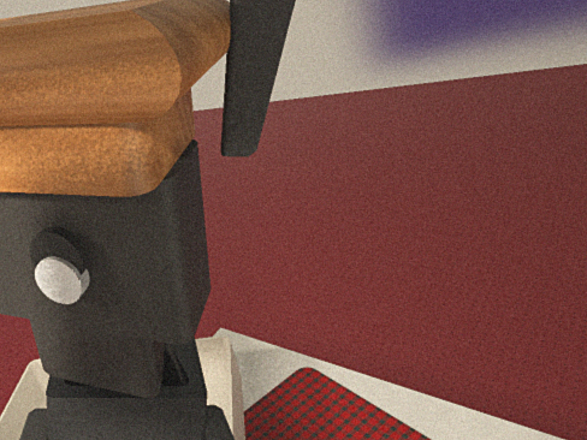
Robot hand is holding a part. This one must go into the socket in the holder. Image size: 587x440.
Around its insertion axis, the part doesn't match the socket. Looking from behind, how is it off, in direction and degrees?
Clockwise by 22°
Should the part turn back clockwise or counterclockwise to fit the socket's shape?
counterclockwise
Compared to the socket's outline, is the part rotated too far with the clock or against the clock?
with
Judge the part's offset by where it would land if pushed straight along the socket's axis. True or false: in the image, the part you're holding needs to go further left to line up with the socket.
False
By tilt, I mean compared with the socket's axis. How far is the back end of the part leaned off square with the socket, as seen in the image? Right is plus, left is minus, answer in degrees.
-9°
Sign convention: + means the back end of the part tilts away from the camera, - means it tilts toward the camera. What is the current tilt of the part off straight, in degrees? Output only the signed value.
-5
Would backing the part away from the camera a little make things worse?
No
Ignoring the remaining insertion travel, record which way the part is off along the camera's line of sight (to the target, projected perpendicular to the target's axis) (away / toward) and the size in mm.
Toward, 3.8 mm
